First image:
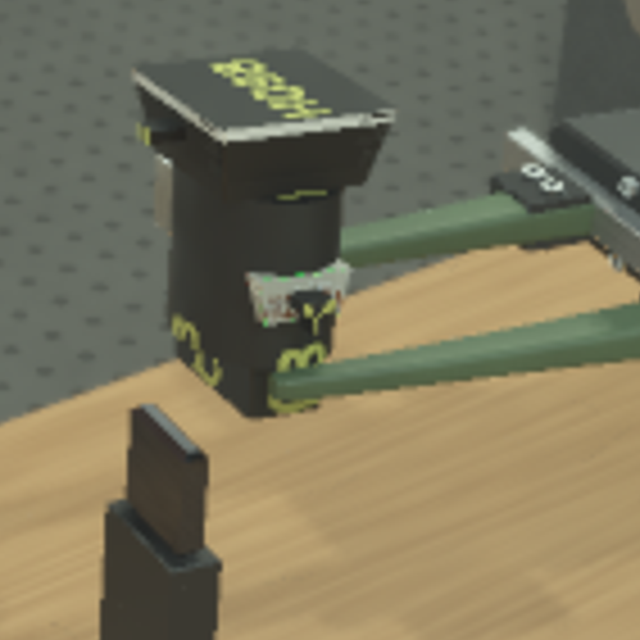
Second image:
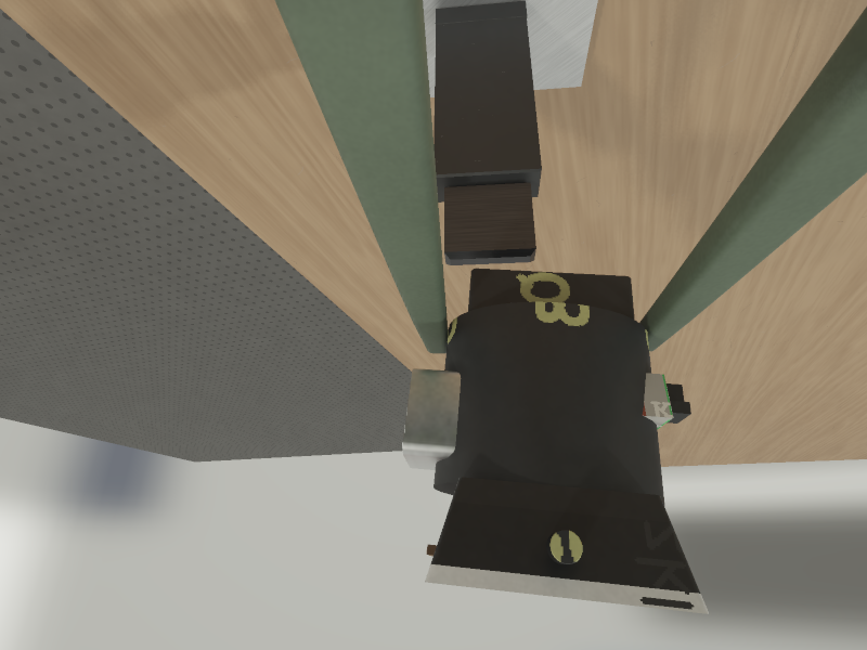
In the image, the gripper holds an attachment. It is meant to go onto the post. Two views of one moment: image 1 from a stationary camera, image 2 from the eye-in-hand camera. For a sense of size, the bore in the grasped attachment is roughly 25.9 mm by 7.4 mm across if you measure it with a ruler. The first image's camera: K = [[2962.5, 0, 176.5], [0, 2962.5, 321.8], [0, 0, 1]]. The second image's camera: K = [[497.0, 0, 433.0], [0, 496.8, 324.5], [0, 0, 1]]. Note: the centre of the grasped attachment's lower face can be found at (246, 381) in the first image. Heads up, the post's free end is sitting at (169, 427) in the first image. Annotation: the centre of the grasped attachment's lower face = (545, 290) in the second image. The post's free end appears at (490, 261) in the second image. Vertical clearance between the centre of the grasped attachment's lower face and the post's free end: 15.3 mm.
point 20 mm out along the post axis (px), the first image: (175, 343)
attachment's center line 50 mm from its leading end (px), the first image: (258, 152)
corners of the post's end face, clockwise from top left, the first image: (140, 405), (152, 402), (200, 450), (187, 452)
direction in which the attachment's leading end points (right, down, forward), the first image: [-0.04, 0.92, 0.39]
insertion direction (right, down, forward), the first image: [-0.06, 0.88, 0.46]
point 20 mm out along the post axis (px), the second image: (492, 328)
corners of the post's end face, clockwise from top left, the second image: (450, 259), (530, 256), (529, 262), (450, 265)
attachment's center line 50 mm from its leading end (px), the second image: (545, 513)
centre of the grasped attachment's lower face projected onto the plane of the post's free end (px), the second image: (540, 237)
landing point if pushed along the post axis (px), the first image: (241, 445)
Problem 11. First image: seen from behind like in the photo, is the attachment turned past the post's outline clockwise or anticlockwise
clockwise
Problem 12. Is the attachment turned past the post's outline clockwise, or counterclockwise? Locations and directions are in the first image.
clockwise
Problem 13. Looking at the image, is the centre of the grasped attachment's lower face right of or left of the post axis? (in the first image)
right
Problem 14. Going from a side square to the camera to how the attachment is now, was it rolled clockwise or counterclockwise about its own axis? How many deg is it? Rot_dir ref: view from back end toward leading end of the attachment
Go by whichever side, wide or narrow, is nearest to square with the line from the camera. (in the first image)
counterclockwise, 28 degrees
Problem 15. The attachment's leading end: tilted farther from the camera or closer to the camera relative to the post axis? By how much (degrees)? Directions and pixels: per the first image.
closer, 5 degrees
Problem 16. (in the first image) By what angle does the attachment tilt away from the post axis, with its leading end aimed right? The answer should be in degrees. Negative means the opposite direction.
1
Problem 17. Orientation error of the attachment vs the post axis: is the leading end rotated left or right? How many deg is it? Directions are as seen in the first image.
right, 1 degree
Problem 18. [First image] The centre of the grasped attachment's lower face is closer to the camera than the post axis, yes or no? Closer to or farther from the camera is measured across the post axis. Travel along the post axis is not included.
yes
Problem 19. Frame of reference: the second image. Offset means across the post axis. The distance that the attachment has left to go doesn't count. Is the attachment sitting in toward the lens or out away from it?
in
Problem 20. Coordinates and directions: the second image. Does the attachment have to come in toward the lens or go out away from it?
out
